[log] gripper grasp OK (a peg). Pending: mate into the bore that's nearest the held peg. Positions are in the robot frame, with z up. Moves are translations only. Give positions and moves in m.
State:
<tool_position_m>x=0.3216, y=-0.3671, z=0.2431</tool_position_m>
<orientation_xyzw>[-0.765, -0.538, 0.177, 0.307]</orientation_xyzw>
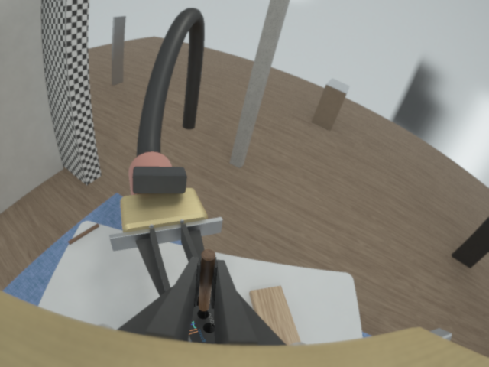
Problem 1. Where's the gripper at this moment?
x=0.3216, y=-0.3671, z=0.2431
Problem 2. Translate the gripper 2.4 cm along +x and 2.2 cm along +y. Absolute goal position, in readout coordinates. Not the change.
x=0.3456, y=-0.3451, z=0.2431
